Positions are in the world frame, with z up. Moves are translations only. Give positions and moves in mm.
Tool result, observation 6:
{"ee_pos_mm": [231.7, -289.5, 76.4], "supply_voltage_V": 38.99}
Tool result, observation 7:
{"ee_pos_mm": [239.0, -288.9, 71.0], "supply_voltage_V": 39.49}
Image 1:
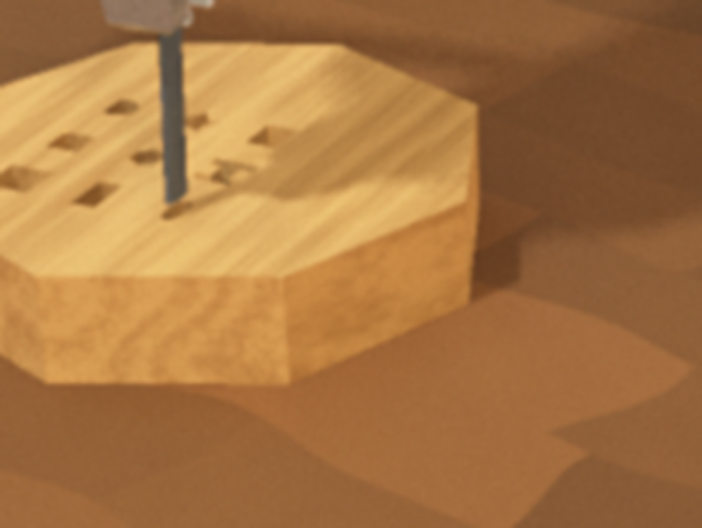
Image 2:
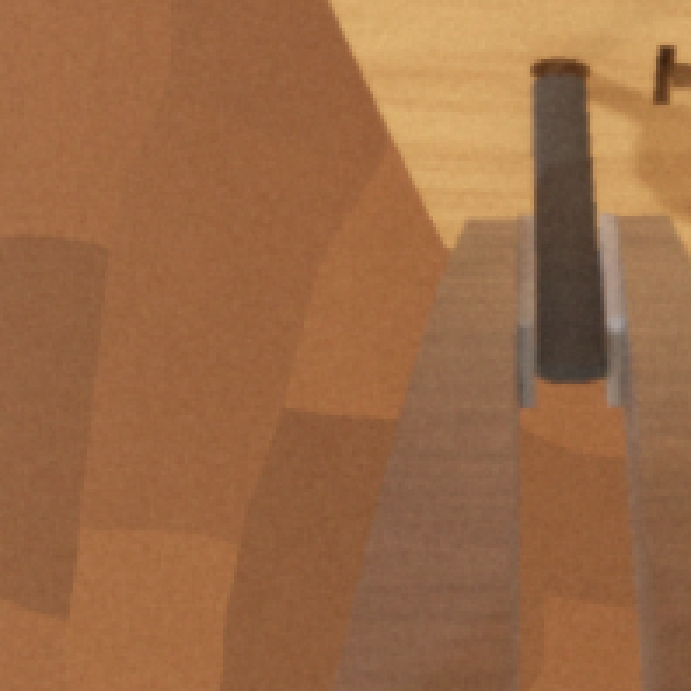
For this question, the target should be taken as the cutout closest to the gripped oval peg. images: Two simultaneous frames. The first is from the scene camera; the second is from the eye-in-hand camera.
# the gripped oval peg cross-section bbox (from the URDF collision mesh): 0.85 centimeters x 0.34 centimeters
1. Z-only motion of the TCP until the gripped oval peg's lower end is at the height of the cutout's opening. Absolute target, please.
[239.0, -288.9, 67.4]
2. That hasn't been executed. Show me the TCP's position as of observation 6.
[231.7, -289.5, 76.4]
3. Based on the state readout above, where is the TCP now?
[239.0, -288.9, 71.0]
